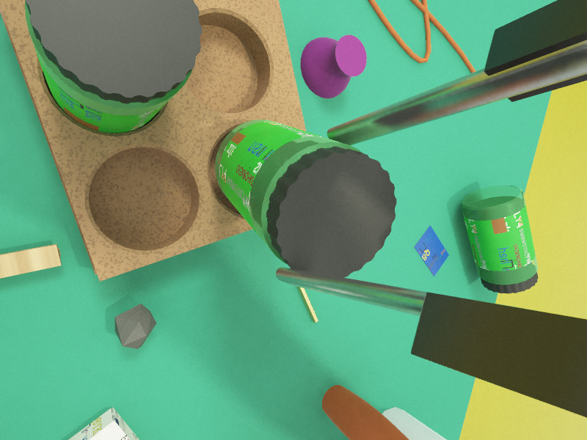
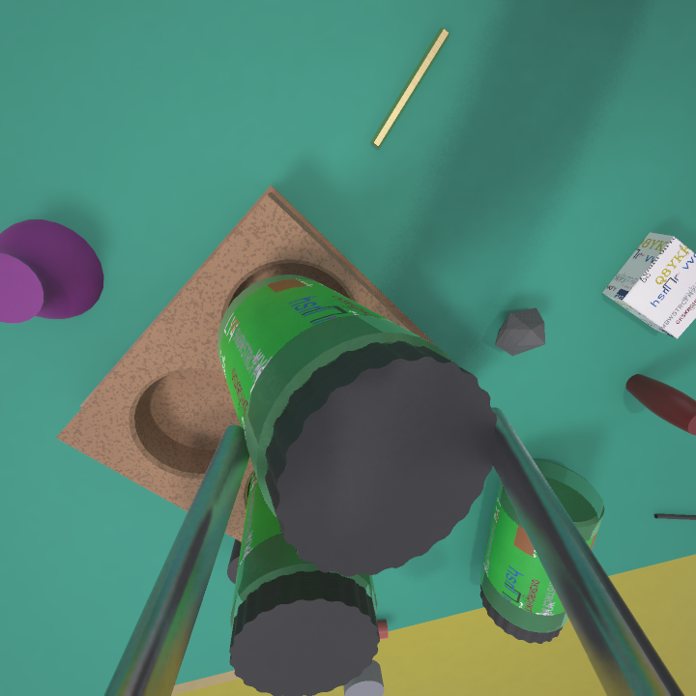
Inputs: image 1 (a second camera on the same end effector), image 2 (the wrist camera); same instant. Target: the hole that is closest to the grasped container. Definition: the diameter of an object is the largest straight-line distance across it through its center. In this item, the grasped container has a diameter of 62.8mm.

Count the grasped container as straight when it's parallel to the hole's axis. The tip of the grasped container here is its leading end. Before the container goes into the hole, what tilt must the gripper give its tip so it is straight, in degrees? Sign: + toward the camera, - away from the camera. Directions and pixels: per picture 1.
+7°
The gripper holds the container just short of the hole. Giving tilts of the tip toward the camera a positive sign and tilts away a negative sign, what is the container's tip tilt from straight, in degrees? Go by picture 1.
-7°
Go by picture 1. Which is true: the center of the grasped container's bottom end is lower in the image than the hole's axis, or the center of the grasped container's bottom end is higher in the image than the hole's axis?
Higher
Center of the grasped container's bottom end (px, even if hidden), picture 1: [259, 165]
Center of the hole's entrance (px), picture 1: [254, 171]
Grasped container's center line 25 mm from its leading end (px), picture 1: [272, 174]
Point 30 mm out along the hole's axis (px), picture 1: [273, 170]
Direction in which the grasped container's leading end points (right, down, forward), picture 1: [-0.39, -0.34, 0.85]
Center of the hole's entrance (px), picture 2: [292, 328]
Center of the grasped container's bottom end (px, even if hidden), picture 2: [285, 339]
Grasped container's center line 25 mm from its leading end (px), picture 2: [300, 357]
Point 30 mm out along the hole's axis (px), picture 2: [291, 352]
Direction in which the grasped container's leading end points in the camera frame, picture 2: [-0.39, -0.30, 0.87]
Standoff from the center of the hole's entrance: 9 mm
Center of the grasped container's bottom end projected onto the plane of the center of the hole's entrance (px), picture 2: [286, 332]
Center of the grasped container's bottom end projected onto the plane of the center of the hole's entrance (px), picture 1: [254, 166]
